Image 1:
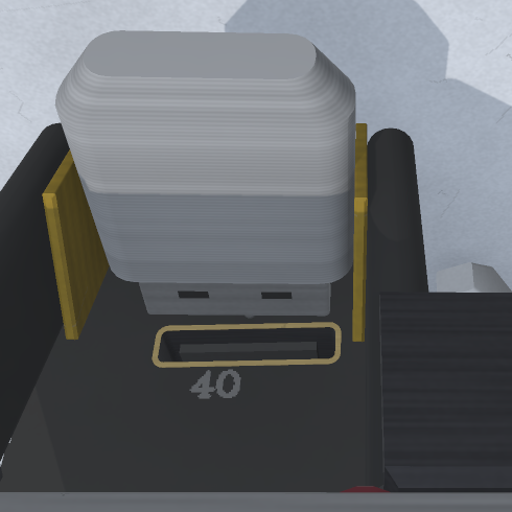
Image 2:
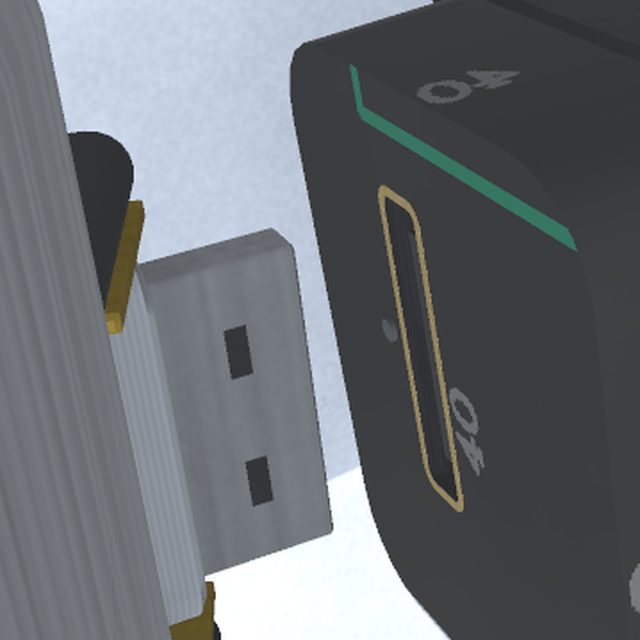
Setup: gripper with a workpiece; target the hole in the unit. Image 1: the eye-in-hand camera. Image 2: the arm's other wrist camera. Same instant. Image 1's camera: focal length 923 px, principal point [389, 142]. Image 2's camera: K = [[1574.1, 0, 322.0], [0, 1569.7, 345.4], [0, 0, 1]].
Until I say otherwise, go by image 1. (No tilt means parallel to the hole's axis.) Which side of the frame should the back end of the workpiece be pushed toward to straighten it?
Left

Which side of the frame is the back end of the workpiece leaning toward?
Right

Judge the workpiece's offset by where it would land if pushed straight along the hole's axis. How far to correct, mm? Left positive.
0.7 mm

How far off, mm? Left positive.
-0.7 mm

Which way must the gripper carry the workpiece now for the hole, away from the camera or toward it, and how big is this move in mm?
Toward the camera, 1.6 mm.
